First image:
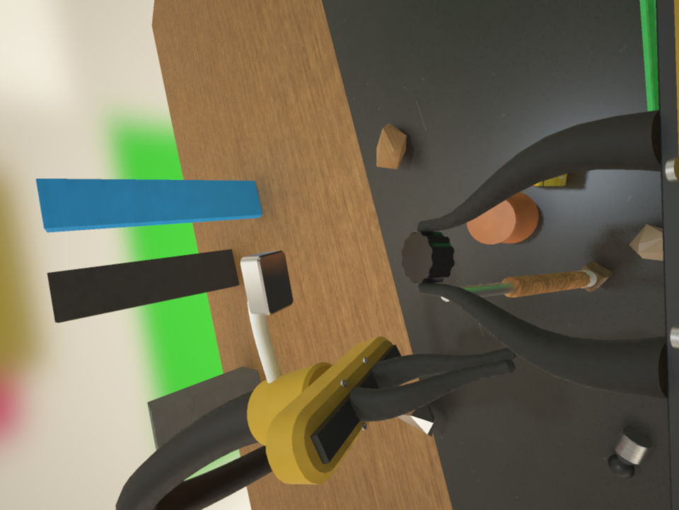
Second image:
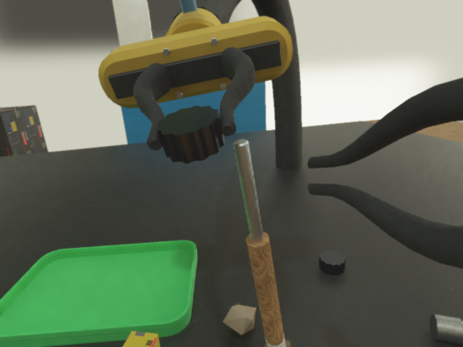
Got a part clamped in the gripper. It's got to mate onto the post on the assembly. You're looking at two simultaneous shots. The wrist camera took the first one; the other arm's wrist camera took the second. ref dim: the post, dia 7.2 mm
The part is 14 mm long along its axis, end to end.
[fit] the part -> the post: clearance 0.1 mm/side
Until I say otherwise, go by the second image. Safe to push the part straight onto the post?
Not yet. Tilt the part's tail end 7 degrees farther from the camera, pivoting on its leading end. Move the part 21 mm right and 1 mm farther from the camera. Then push it straight on.
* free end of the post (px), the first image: (444, 295)
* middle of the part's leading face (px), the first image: (436, 257)
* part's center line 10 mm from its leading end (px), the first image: (421, 257)
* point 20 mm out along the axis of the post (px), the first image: (416, 298)
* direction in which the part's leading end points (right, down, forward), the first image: [0.93, -0.01, 0.37]
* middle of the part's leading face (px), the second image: (195, 146)
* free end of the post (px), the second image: (240, 141)
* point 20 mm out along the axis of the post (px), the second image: (233, 99)
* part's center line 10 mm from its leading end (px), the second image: (189, 126)
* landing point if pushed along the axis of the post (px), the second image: (196, 151)
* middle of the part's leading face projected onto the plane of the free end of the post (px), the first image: (440, 257)
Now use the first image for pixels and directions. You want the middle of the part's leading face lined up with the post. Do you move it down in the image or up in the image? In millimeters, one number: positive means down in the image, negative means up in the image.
21
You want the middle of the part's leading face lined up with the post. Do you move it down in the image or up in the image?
down
